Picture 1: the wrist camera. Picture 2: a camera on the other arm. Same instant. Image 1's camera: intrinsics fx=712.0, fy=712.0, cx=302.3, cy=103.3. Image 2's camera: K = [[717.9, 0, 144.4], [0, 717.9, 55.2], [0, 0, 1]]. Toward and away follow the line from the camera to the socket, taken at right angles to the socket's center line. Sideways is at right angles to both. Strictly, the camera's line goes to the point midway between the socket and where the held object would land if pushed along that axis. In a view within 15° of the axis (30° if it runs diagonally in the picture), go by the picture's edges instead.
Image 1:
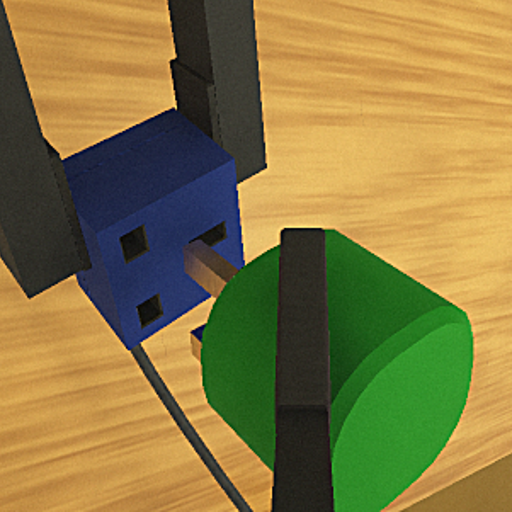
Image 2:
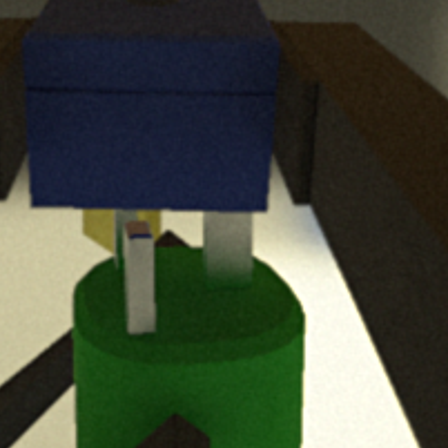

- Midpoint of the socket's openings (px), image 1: (180, 256)
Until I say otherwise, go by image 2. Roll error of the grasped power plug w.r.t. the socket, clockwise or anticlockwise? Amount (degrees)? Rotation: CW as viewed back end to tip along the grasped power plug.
8.9° clockwise
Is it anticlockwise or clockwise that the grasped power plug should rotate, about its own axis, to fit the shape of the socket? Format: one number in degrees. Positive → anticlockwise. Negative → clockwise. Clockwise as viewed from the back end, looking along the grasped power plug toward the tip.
8.9
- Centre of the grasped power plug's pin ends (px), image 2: (185, 199)
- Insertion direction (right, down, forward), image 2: [0.01, -0.95, -0.31]
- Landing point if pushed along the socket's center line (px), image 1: (204, 250)
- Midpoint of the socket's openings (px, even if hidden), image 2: (151, 150)
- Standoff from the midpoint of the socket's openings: 10 mm
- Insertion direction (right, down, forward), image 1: [-0.65, -0.45, 0.61]
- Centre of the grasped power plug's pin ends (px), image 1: (230, 278)
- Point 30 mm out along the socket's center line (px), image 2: (149, 303)
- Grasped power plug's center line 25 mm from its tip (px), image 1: (305, 339)
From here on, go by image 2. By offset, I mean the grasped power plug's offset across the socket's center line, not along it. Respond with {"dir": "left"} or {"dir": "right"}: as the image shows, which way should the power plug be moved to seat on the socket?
{"dir": "left"}
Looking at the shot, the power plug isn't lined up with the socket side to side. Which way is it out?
Right
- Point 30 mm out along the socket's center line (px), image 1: (263, 345)
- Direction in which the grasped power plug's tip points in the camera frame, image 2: [-0.01, -0.99, -0.16]
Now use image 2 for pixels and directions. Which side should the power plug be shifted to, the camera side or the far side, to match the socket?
The camera side, 3 mm.
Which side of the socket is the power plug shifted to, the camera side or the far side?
The far side, 3 mm.
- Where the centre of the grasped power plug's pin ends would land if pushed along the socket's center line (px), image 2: (187, 144)
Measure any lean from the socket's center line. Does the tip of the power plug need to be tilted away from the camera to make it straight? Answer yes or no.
no
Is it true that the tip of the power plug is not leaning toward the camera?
Yes
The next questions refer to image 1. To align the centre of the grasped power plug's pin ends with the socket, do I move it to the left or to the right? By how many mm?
5 mm left
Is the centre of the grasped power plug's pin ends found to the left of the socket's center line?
No
